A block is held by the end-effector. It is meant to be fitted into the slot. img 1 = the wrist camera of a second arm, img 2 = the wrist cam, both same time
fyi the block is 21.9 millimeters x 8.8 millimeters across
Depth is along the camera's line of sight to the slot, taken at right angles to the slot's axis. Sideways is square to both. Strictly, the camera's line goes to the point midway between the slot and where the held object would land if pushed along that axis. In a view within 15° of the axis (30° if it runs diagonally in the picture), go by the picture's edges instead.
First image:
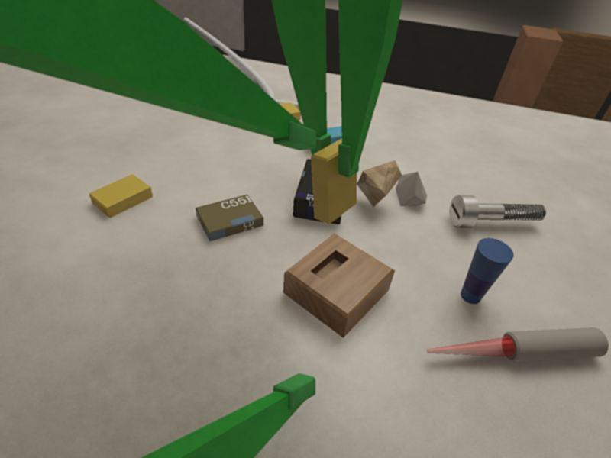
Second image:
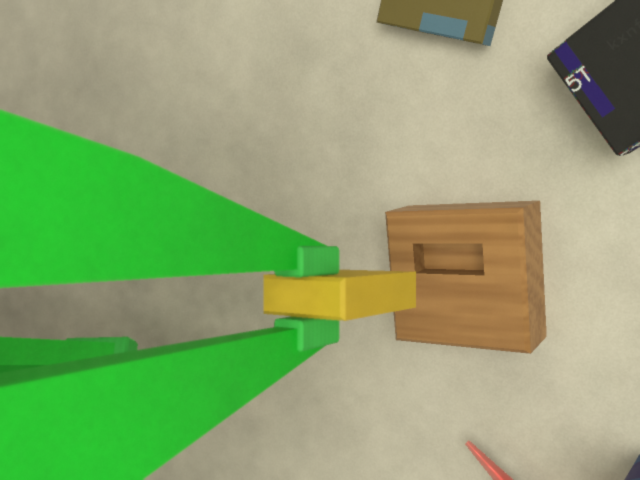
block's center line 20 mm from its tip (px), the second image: (335, 292)
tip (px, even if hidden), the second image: (378, 287)
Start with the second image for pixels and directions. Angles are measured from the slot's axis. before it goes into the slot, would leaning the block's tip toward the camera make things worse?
no
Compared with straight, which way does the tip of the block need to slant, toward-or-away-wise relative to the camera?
Toward the camera
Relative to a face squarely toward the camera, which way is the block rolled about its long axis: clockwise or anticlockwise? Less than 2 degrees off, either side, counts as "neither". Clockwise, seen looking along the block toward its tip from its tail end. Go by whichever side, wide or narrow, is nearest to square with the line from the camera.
clockwise
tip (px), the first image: (335, 212)
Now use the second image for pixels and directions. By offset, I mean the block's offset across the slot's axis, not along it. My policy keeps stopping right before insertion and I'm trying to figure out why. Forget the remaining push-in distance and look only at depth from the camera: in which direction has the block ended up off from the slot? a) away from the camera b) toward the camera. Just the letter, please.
a
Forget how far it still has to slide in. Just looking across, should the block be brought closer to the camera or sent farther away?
closer
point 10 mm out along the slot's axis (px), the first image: (332, 251)
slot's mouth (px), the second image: (447, 258)
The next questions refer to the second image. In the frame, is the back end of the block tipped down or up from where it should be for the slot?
up
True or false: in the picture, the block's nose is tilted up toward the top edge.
False
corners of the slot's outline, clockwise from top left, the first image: (310, 271), (335, 249), (349, 258), (323, 280)
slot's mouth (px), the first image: (330, 264)
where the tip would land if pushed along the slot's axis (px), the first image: (327, 266)
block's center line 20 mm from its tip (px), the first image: (335, 175)
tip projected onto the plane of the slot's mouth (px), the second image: (440, 258)
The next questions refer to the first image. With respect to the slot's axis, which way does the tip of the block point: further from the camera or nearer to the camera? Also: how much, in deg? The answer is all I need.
nearer, 5 degrees
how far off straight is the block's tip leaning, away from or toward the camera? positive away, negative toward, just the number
-5°
